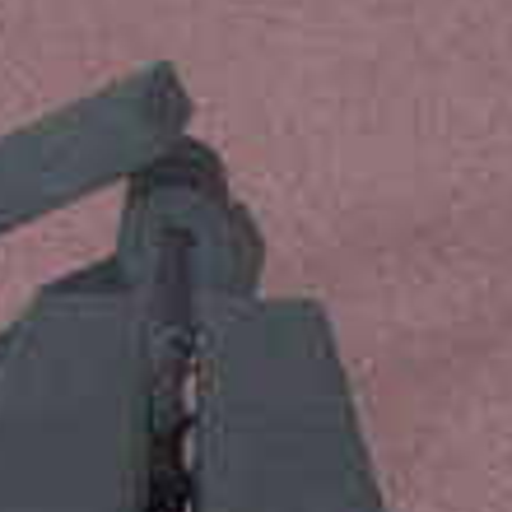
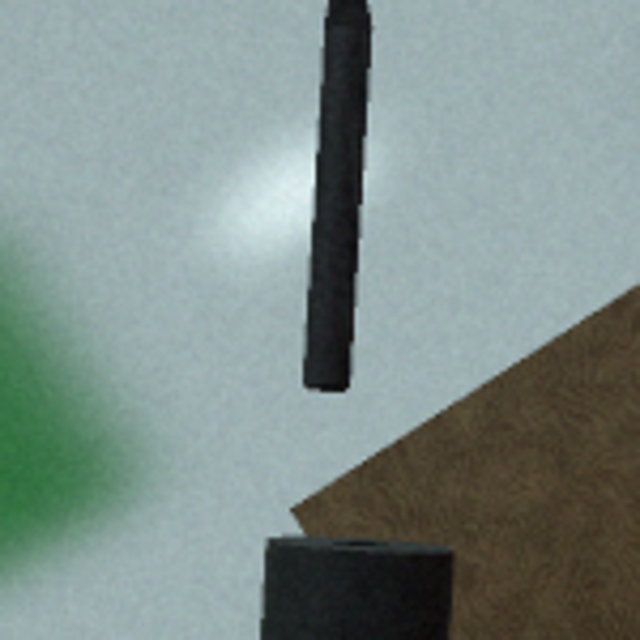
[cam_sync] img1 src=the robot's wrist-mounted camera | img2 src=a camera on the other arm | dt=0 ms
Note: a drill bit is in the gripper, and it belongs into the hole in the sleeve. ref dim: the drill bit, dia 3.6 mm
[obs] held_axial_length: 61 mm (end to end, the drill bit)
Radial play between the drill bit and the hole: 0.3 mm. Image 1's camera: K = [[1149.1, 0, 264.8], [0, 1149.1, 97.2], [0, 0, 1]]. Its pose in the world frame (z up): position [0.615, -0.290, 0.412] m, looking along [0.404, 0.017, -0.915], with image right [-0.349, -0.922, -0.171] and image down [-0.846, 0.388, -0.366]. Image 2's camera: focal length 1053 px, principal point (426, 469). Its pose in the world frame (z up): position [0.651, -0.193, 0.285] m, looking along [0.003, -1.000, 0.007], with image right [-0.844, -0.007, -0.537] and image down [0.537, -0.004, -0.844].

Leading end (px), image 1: (175, 245)
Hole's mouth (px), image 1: (176, 244)
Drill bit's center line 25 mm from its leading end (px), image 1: (173, 339)
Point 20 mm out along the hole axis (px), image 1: (174, 308)
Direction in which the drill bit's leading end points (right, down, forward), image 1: [-0.07, -0.20, 0.98]
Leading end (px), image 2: (326, 390)
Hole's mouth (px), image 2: (361, 543)
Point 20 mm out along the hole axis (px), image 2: (377, 275)
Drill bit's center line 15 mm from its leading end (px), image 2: (338, 193)
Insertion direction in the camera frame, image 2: [-0.06, 1.00, 0.00]
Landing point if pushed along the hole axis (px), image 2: (317, 539)
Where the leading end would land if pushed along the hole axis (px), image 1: (176, 213)
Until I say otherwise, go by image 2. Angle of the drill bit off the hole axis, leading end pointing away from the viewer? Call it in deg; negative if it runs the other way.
0
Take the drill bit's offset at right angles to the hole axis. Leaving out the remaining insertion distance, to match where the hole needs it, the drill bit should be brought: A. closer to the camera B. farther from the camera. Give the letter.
A
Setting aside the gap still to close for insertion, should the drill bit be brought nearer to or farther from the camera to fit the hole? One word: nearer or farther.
nearer
